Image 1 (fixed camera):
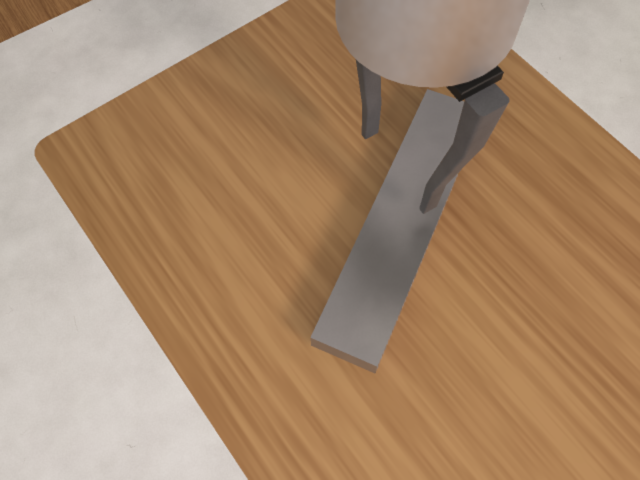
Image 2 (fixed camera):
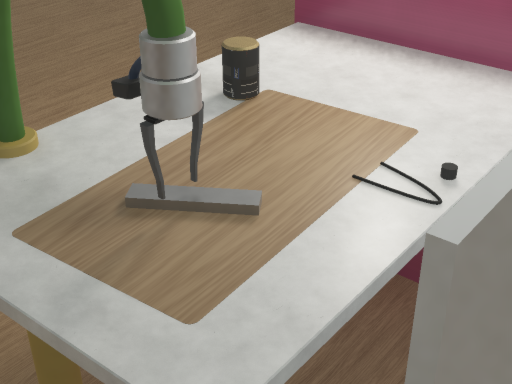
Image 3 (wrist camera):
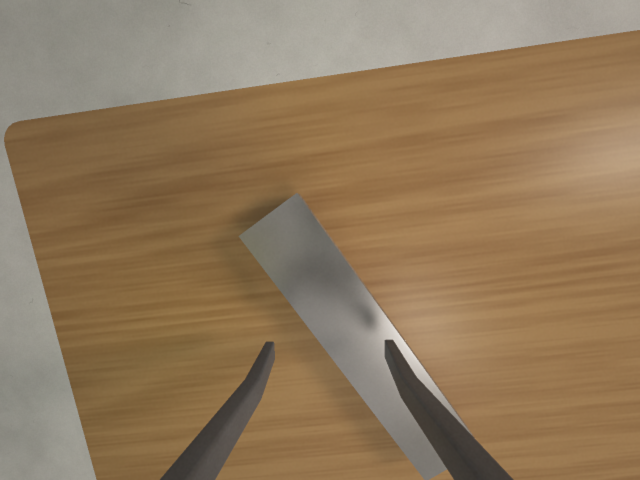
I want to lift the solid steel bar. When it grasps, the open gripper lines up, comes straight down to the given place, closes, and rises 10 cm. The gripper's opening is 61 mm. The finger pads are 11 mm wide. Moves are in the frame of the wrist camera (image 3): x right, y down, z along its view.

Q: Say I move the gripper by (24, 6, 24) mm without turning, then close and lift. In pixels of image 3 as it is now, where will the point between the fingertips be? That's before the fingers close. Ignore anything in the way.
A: (365, 342)

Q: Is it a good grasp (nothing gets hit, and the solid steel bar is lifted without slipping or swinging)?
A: No.
